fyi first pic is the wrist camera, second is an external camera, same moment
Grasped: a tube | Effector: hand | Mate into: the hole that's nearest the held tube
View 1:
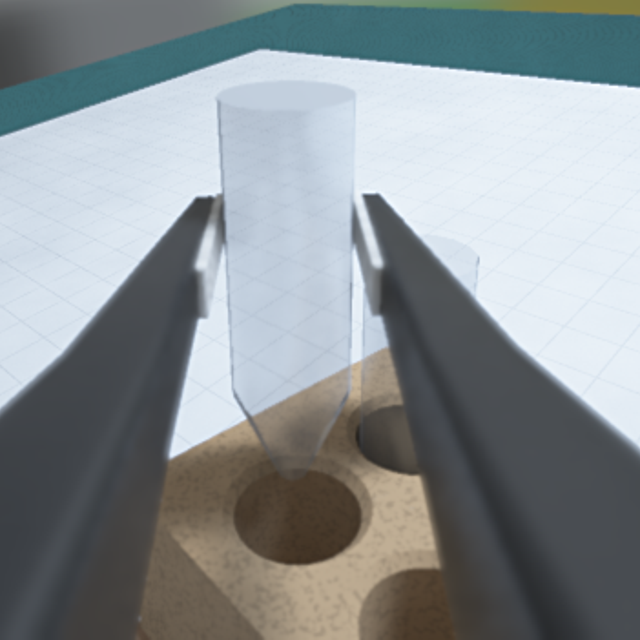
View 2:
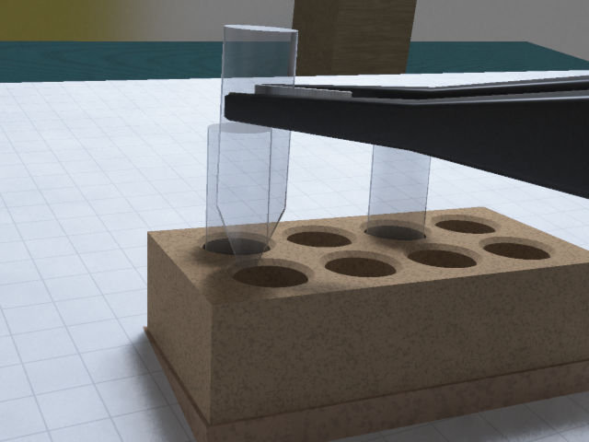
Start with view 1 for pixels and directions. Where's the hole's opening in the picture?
(297, 504)
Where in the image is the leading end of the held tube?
(292, 469)
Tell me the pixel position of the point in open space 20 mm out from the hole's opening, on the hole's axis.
(296, 417)
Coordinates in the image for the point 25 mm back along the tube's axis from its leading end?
(290, 364)
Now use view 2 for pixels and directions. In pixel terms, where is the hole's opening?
(271, 272)
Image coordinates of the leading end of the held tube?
(247, 265)
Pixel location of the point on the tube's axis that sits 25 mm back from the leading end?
(251, 192)
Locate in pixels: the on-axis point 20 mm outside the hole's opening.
(273, 213)
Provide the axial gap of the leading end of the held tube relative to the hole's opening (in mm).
1.4
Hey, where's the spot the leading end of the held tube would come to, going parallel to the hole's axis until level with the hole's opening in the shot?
(247, 269)
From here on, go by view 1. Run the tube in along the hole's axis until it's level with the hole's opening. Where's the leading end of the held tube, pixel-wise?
(292, 475)
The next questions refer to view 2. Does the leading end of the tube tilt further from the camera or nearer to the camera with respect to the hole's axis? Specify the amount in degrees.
0.5 degrees further
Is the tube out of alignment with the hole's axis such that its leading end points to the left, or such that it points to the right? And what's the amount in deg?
1.4 degrees left
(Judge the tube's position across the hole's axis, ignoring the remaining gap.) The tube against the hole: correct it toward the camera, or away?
toward the camera
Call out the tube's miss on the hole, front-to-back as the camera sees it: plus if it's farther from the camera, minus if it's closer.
+1.7 mm
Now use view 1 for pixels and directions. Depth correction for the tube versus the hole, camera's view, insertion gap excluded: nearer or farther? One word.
nearer
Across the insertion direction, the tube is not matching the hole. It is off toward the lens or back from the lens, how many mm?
Back from the lens, 8.1 mm.
